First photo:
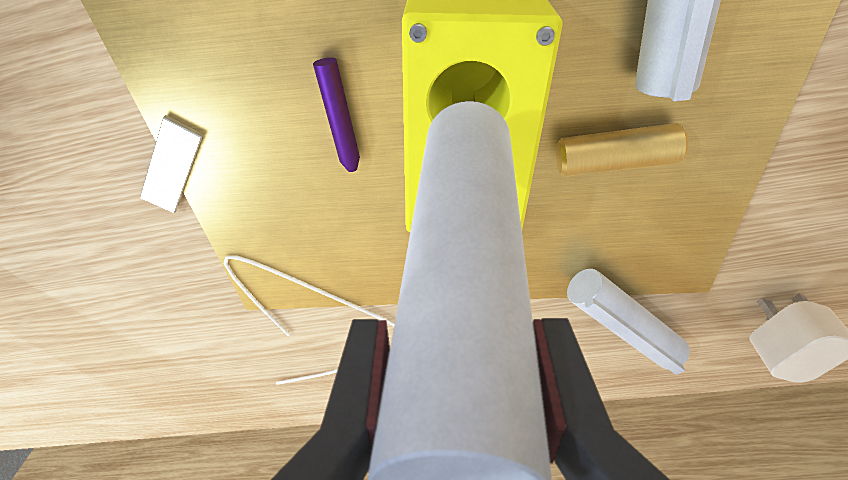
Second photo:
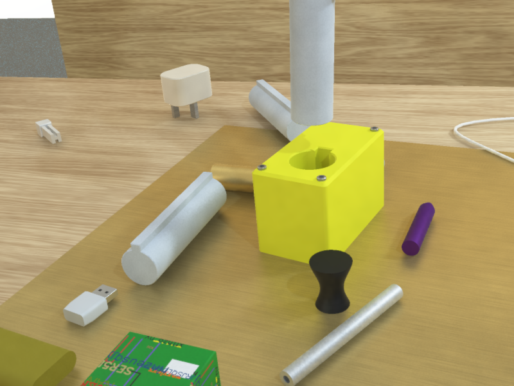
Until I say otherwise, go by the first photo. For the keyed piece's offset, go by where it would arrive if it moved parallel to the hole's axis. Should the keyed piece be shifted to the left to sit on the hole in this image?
No
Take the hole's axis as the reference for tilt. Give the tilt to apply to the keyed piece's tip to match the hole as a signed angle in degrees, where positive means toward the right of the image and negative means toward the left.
-3°
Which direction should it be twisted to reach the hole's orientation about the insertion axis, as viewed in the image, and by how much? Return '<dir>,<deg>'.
clockwise,2
